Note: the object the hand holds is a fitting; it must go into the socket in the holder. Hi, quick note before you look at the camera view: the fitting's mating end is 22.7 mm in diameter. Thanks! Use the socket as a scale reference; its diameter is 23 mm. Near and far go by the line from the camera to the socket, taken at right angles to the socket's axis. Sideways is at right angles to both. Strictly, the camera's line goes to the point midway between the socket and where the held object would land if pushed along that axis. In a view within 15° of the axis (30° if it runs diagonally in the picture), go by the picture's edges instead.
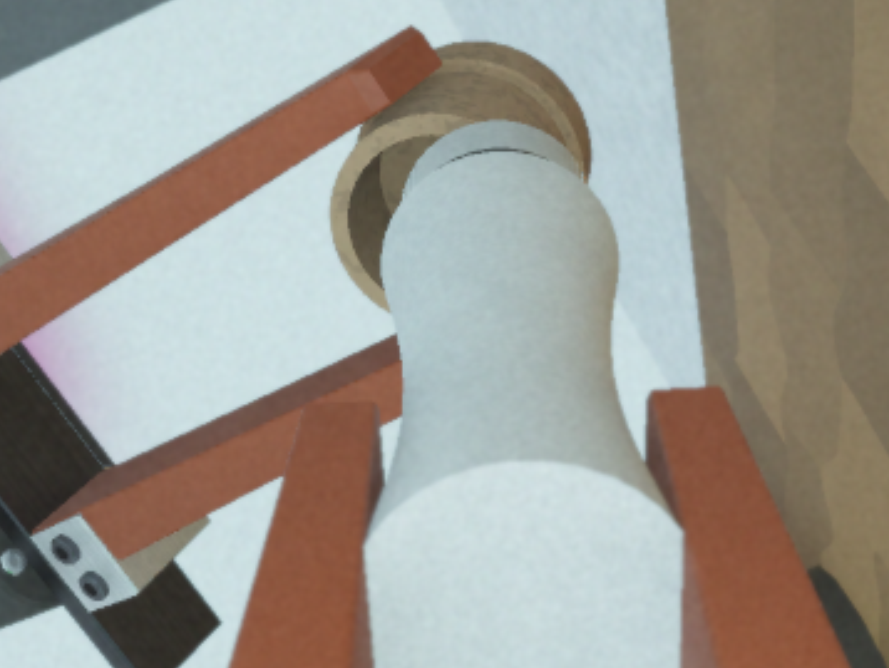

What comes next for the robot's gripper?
Tilt the fitting's back end 9° left and 5° farther from the camera, pivoting on its tip. Move the fitting 5.2 mm left and 6.0 mm farther from the camera. Then guide it straight in.
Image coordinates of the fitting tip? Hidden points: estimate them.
(496, 211)
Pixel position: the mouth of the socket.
(439, 226)
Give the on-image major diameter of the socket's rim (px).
190
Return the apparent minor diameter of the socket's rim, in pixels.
174
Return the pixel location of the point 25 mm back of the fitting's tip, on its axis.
(502, 293)
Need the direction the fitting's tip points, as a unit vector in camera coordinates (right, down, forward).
[0.00, -0.48, 0.88]
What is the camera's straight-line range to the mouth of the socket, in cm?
19.5 cm
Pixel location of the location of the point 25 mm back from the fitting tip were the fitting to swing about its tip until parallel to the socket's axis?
(457, 294)
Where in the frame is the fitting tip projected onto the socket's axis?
(436, 233)
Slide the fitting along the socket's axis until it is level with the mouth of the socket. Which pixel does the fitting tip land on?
(499, 204)
